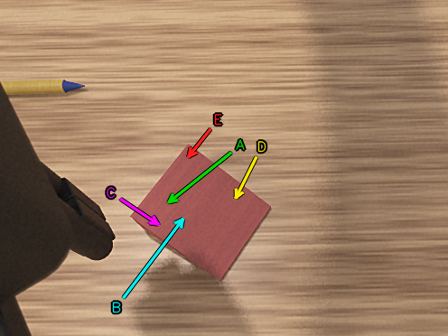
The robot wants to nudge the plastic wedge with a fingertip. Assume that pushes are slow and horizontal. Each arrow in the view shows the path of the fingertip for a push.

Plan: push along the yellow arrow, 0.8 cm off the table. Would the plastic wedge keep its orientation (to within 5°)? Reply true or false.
false

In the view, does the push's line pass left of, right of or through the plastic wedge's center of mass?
Right of it

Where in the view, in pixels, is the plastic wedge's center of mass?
(194, 207)

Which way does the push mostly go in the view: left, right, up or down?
down

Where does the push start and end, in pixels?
From (256, 157) to (236, 197)
